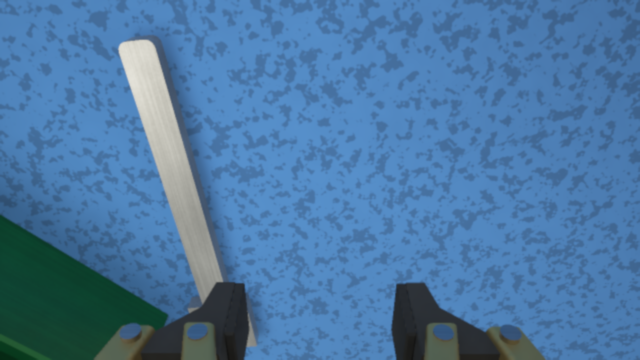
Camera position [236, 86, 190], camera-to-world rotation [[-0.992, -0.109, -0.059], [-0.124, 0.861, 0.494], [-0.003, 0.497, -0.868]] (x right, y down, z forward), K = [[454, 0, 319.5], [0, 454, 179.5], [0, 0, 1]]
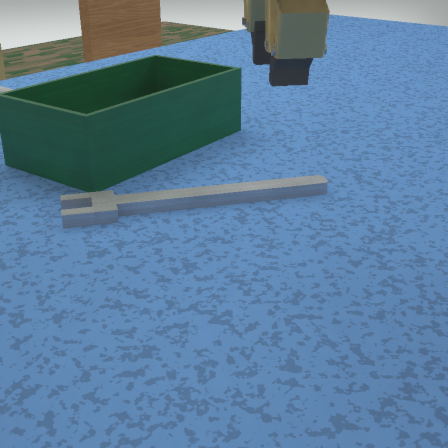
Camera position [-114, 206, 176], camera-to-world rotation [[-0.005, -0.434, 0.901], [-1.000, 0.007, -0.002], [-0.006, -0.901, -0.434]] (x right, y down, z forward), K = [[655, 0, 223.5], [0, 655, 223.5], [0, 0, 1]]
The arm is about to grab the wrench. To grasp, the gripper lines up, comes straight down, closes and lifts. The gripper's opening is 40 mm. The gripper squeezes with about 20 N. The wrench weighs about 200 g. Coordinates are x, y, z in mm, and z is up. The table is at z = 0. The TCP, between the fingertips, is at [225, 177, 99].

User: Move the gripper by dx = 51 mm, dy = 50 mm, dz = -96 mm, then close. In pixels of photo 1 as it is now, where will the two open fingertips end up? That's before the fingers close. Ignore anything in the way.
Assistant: [168, 227] and [247, 227]

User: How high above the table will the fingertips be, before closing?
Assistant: 3 mm

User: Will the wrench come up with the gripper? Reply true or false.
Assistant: true
